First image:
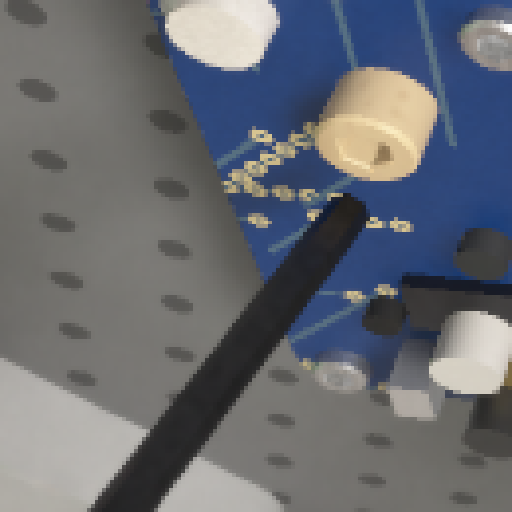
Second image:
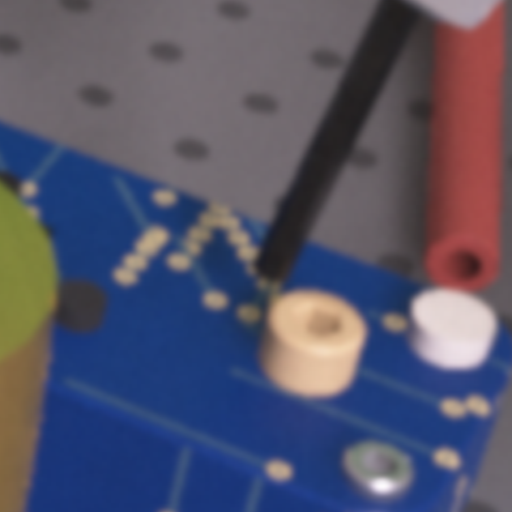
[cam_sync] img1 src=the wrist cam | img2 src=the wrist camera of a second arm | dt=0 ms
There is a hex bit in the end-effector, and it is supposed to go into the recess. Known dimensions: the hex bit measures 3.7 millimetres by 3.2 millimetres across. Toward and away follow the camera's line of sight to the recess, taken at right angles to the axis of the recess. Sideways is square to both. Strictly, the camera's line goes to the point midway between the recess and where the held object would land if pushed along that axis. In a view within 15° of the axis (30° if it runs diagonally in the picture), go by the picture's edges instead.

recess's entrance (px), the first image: (365, 152)
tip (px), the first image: (352, 206)
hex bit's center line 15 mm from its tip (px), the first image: (244, 349)
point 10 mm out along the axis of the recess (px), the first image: (320, 258)
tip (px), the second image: (268, 274)
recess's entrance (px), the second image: (317, 319)
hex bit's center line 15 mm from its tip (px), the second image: (333, 142)
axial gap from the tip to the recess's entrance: 2 mm
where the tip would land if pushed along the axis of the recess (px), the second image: (264, 287)
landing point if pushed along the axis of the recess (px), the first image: (359, 191)
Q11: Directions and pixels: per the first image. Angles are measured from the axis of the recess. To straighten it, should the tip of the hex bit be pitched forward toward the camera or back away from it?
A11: The tip should be pitched forward toward the camera.
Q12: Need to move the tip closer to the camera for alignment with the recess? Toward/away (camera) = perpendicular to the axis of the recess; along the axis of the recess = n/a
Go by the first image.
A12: yes
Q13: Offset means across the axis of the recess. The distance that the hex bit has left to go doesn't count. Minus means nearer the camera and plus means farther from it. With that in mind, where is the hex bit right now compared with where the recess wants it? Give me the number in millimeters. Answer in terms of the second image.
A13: +3 mm
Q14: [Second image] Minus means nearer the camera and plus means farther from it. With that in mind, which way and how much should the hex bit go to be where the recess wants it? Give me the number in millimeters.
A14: -3 mm
